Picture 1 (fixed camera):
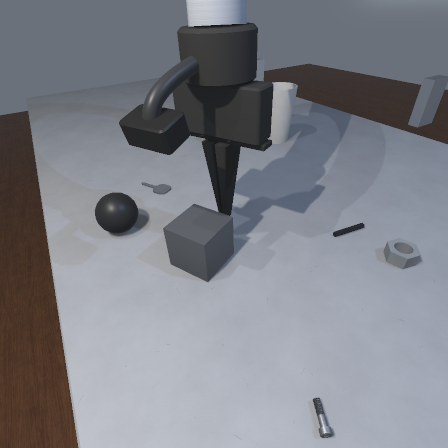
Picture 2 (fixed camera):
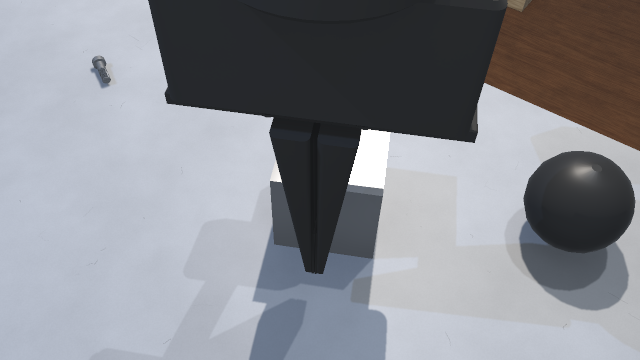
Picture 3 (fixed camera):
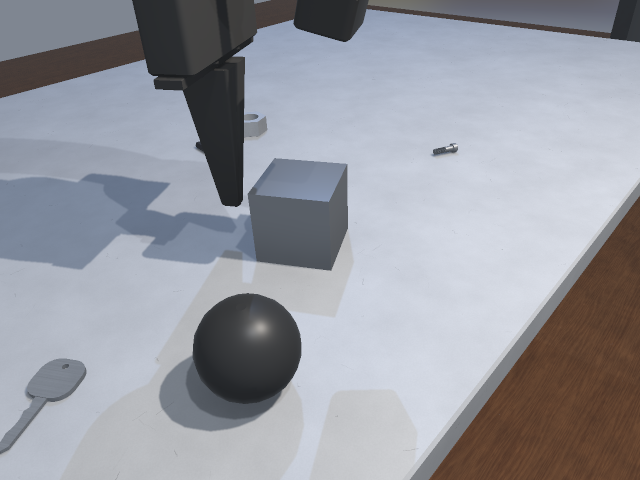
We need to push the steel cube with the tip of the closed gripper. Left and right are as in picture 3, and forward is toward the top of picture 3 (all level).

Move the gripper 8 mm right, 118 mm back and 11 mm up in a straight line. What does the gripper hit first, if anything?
Nothing
